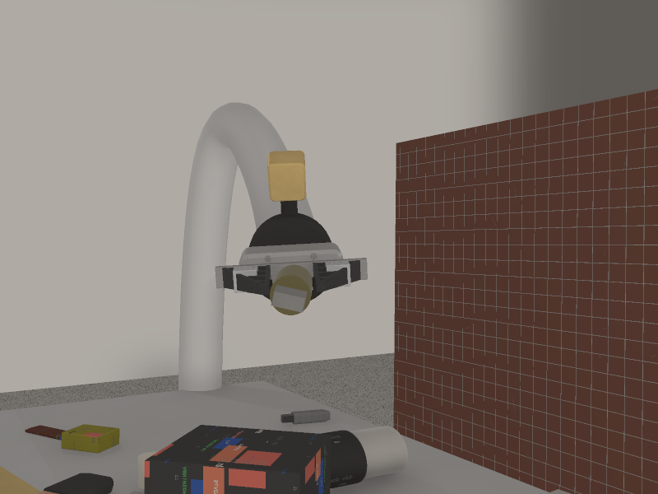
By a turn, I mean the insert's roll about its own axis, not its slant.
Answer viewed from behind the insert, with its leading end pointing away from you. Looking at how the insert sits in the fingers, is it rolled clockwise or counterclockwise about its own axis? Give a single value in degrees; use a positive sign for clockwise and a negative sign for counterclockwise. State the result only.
-15

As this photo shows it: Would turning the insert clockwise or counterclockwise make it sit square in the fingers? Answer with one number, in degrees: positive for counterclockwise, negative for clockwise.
+15

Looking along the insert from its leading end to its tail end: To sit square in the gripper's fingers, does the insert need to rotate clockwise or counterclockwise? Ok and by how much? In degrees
counterclockwise, 15°
